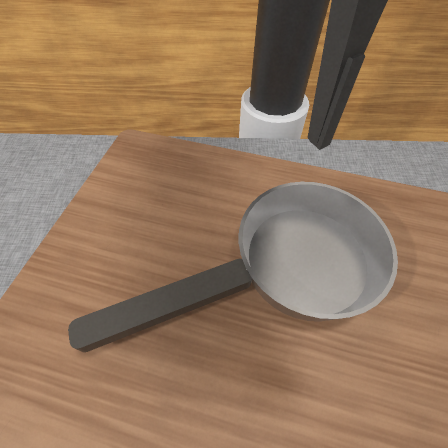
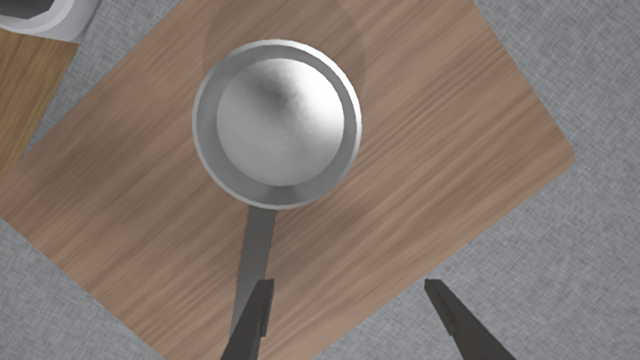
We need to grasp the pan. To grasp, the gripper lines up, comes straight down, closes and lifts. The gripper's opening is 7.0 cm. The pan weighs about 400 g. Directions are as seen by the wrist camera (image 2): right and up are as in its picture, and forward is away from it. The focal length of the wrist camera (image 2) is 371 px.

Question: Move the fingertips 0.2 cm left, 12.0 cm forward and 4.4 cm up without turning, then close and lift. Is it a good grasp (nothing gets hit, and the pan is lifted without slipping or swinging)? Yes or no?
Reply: No

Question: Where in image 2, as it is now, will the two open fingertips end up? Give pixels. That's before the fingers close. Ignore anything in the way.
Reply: [291, 184] and [379, 185]

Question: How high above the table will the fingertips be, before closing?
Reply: 4.5 cm
